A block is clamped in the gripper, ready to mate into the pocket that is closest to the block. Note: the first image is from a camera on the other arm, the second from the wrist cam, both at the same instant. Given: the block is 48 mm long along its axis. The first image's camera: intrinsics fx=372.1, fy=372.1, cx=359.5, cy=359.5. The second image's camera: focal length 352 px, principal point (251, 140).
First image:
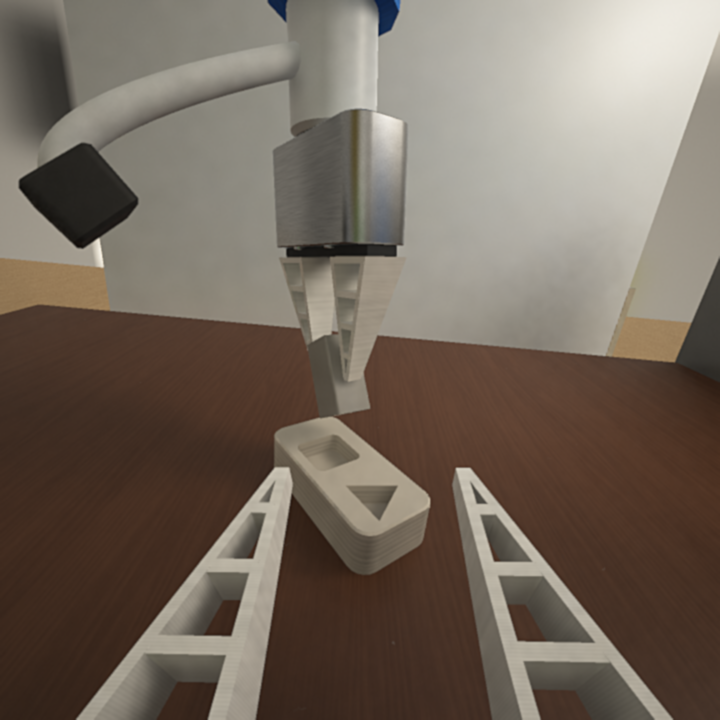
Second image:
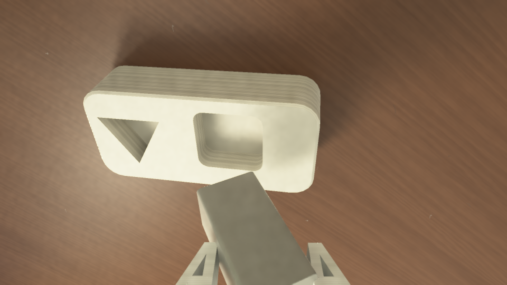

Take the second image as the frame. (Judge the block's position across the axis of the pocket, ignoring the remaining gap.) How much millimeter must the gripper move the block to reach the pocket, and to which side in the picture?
6.8 mm to the left

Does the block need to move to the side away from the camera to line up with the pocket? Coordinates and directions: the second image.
No

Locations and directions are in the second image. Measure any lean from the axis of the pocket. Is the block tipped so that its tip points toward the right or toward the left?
Its tip points toward the left.

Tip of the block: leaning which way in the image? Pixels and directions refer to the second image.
Left

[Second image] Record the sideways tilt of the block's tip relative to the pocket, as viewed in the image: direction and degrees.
Left, 33°
